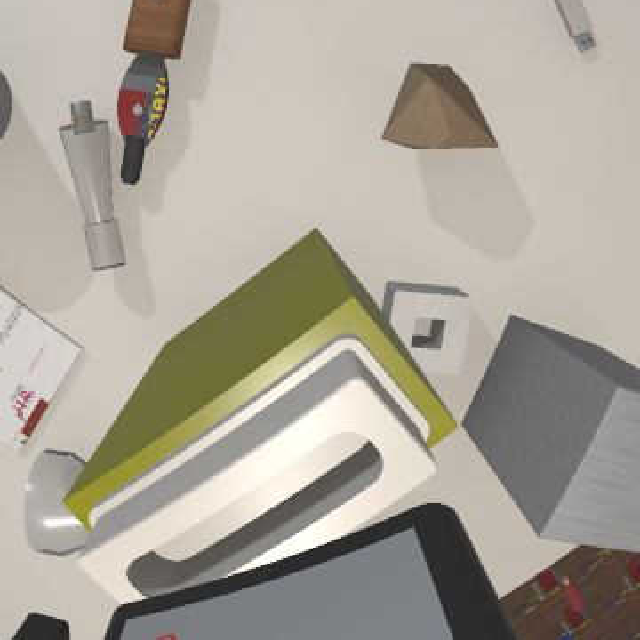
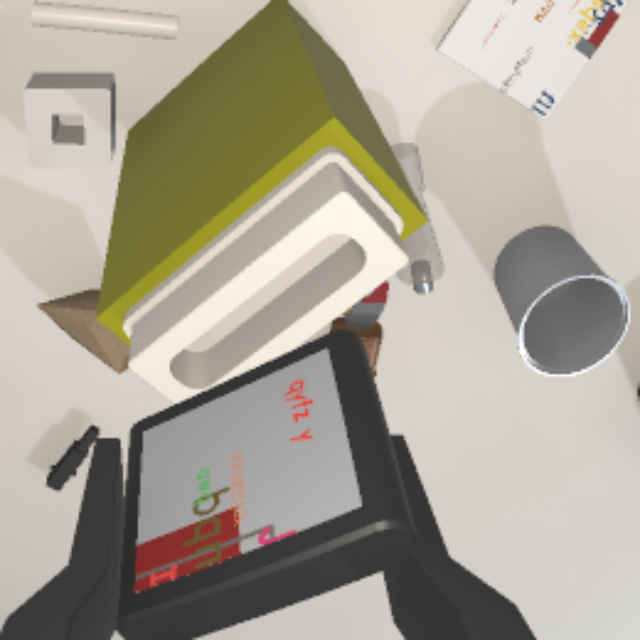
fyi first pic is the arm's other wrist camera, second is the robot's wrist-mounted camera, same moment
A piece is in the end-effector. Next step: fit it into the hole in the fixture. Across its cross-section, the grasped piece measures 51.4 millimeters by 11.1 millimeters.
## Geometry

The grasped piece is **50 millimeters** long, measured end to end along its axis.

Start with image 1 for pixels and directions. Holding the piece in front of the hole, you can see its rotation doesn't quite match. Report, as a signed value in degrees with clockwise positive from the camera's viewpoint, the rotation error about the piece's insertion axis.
+14 degrees
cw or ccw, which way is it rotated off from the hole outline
cw
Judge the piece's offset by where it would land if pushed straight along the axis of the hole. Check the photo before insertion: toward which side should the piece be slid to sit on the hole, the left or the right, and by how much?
The left, 5 mm
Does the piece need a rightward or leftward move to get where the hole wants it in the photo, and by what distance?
Leftward, 5 mm
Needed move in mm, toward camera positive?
-4 mm
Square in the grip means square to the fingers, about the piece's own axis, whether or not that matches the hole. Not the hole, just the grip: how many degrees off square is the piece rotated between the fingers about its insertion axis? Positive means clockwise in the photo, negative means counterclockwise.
-31°
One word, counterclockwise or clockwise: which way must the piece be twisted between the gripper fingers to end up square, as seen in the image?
clockwise
